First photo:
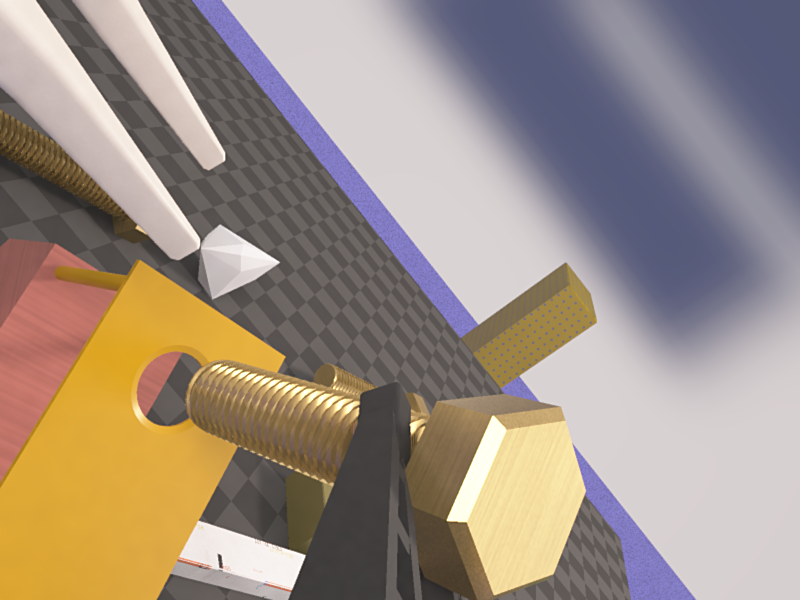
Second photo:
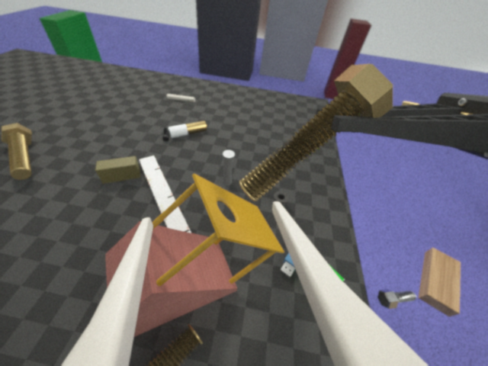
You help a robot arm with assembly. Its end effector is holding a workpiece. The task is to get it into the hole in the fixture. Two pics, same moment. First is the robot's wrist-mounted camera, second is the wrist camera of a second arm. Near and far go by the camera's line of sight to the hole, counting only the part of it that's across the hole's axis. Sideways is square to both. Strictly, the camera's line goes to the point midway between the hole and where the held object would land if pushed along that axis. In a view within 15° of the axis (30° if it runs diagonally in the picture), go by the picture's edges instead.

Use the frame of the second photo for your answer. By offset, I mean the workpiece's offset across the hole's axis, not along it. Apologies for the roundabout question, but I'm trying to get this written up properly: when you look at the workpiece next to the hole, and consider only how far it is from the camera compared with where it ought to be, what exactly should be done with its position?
Move it farther from the camera
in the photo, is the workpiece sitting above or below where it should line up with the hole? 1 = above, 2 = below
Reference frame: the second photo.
1
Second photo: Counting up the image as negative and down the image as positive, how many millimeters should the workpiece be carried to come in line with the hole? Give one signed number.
+1.3 mm
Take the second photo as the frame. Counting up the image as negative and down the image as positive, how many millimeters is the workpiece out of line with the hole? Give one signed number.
-1.3 mm
